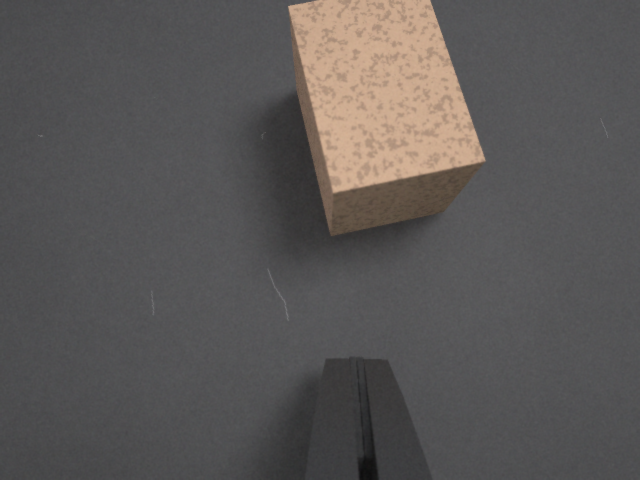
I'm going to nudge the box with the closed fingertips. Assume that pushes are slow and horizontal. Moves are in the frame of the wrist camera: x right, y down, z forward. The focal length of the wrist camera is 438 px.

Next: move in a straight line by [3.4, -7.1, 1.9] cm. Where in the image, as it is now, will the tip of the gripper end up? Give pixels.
[445, 156]

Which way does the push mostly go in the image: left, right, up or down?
up

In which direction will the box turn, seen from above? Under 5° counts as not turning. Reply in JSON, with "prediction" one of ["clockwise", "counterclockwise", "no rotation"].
{"prediction": "counterclockwise"}

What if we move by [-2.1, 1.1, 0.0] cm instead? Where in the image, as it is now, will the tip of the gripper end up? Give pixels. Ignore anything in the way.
[289, 405]

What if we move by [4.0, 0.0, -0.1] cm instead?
[484, 371]

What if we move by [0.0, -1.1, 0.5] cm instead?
[354, 332]

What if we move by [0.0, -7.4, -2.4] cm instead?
[363, 111]

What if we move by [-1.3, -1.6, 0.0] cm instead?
[312, 320]
